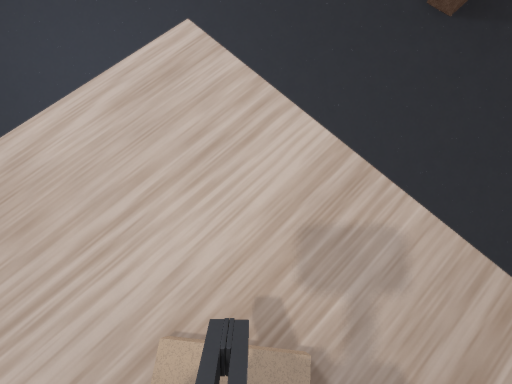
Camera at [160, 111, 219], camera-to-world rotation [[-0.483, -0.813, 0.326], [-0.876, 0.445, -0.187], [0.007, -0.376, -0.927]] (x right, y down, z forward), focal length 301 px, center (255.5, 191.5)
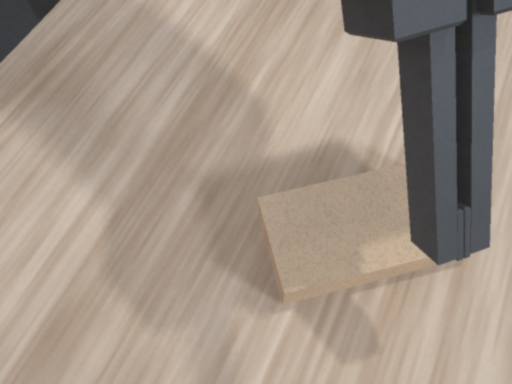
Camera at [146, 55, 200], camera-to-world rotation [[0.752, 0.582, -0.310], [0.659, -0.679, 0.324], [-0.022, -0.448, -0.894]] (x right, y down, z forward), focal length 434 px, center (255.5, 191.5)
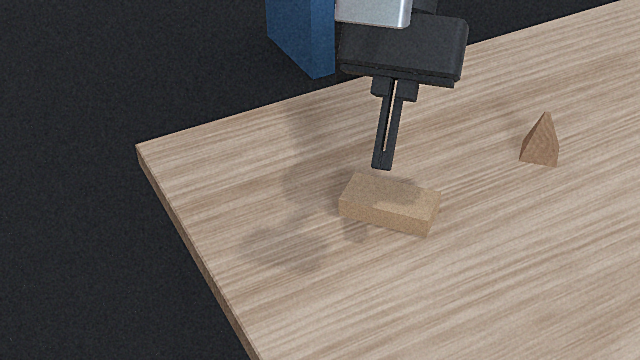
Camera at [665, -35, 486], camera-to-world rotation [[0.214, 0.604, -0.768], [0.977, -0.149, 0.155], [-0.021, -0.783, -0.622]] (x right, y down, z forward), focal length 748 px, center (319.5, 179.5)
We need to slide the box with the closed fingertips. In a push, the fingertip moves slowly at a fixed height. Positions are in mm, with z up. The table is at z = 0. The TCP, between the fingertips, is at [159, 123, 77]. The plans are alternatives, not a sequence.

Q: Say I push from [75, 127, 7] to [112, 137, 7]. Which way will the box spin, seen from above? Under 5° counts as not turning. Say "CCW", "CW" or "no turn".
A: CCW

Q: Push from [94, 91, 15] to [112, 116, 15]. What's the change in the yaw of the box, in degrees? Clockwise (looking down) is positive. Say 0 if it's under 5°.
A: 0

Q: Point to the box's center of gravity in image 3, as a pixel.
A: [389, 203]

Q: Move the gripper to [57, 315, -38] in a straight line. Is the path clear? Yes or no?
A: No

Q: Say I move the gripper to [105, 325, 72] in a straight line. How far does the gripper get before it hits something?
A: All the way
